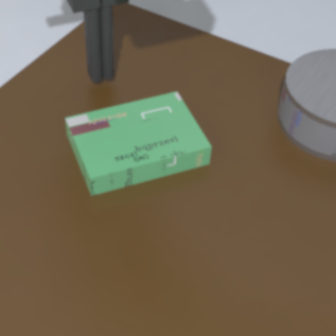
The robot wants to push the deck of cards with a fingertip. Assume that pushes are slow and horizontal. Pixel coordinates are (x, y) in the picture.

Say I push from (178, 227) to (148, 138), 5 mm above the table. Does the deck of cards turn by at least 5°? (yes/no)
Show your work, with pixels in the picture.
In the picture, it goes mostly up.
The center of mass is at (136, 140).
The push's line passes right of the center of mass.
Pushing up, right of the center of mass, turns it counterclockwise.
Answer: yes
